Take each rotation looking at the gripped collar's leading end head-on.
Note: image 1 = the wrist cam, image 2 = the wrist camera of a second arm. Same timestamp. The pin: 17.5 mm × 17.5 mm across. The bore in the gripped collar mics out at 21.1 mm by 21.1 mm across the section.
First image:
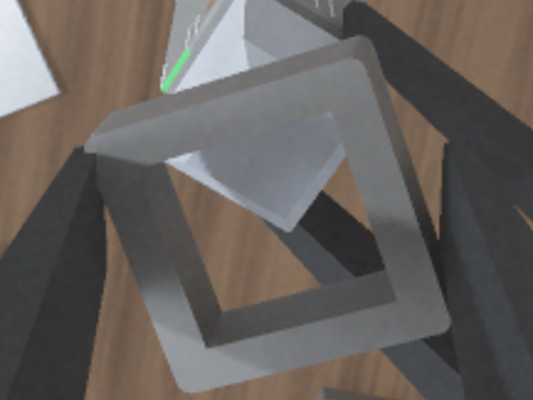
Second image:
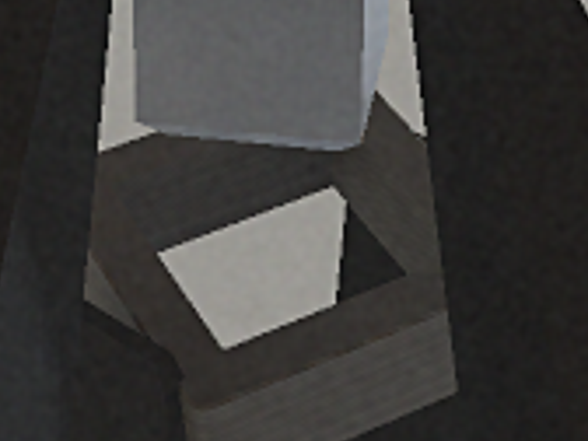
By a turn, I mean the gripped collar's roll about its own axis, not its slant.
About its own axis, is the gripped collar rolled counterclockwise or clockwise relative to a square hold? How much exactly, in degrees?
Clockwise, 19 degrees
